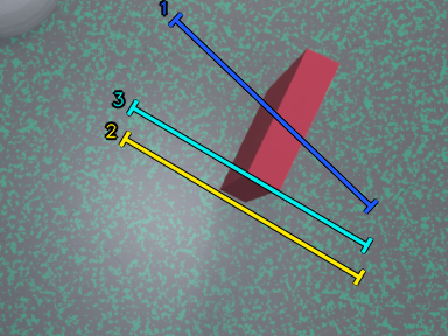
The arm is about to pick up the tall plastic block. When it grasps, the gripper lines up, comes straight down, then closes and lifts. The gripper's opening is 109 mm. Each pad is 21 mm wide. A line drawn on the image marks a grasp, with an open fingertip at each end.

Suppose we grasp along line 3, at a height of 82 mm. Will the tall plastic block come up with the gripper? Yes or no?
Yes
